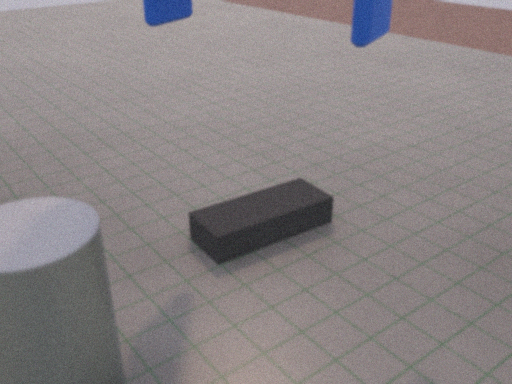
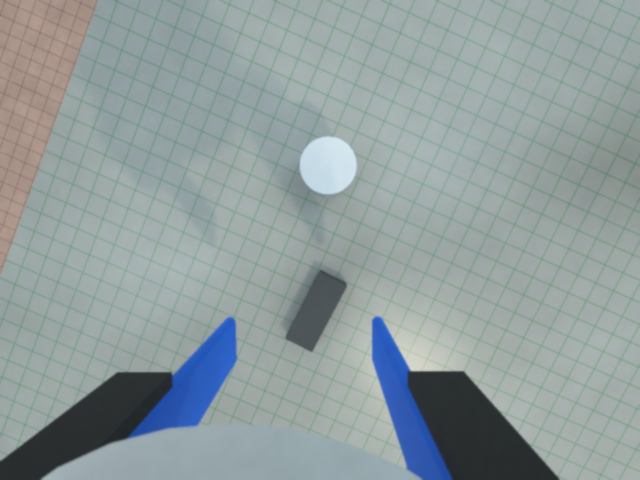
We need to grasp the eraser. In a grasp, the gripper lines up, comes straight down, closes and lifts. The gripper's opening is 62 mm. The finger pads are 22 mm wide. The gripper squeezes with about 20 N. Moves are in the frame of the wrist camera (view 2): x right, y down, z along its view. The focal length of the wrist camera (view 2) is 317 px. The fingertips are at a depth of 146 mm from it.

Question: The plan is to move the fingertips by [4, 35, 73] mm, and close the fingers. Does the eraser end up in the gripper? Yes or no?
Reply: No

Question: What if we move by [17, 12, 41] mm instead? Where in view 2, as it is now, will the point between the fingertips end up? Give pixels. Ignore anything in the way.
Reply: [335, 337]

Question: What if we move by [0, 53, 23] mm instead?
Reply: [306, 424]
